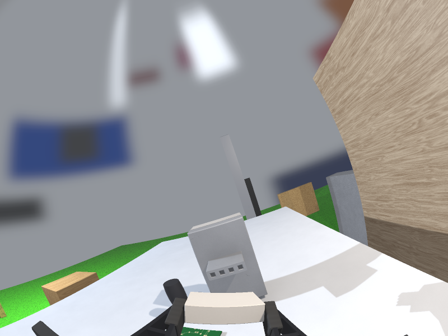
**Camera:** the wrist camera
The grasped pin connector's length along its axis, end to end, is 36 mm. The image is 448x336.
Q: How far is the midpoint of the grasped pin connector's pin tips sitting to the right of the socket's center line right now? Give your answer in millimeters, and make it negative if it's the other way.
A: -4.3

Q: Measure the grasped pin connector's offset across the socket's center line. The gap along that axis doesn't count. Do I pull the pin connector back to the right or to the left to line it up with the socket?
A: right

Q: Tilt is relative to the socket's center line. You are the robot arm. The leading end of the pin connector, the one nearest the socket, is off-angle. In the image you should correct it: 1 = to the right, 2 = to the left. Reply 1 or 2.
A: 1

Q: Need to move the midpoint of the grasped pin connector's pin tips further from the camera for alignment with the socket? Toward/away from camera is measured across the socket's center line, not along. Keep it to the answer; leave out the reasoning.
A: yes

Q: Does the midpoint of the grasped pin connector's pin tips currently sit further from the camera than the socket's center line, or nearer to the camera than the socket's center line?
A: nearer

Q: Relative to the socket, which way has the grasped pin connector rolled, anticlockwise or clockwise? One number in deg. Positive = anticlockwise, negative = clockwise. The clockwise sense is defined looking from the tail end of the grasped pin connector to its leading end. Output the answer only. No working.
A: -20

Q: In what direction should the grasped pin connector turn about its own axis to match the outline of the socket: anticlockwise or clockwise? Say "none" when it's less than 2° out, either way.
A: anticlockwise

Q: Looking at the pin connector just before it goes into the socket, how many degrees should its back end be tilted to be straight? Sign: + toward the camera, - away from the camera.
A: -18°

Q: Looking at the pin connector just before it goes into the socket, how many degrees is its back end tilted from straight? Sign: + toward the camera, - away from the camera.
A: +18°

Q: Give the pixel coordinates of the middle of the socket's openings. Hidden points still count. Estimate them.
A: (226, 271)

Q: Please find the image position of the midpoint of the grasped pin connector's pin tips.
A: (220, 294)

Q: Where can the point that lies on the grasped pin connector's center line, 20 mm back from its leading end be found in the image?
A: (222, 304)

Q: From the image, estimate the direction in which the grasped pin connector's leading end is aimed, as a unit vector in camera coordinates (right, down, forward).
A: [-0.07, 0.44, 0.90]

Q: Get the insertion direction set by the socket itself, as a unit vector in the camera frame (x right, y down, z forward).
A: [0.00, 0.14, 0.99]

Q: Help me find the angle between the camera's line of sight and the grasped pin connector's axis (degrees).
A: 16

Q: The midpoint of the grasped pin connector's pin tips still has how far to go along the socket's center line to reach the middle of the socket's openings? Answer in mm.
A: 43.0 mm

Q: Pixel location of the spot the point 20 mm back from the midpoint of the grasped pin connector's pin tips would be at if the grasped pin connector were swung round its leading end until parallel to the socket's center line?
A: (219, 314)

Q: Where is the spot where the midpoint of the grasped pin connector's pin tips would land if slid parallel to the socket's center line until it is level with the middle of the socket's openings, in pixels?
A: (221, 267)
